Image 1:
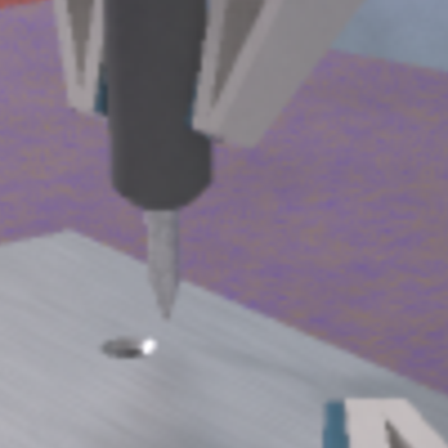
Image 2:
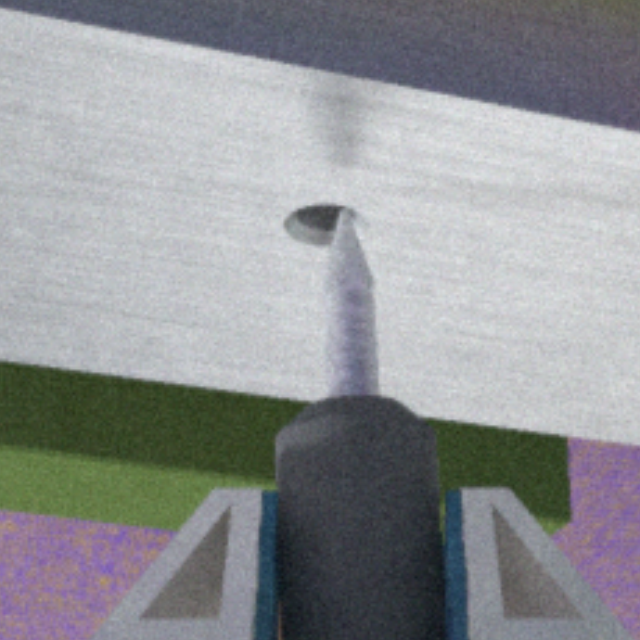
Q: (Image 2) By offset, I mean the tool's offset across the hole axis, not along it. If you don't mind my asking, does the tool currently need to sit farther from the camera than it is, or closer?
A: farther
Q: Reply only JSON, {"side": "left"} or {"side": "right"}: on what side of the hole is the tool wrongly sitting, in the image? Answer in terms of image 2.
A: {"side": "right"}
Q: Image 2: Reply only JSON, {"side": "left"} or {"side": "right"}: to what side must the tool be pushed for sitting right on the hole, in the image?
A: {"side": "left"}
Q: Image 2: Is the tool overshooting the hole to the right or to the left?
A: right
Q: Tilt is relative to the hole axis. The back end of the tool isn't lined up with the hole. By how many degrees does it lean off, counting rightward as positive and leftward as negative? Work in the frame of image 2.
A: +2.6°
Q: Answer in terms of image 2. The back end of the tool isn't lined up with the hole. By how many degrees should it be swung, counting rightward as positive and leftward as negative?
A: -2.6°
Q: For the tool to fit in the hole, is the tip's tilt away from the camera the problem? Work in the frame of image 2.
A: No
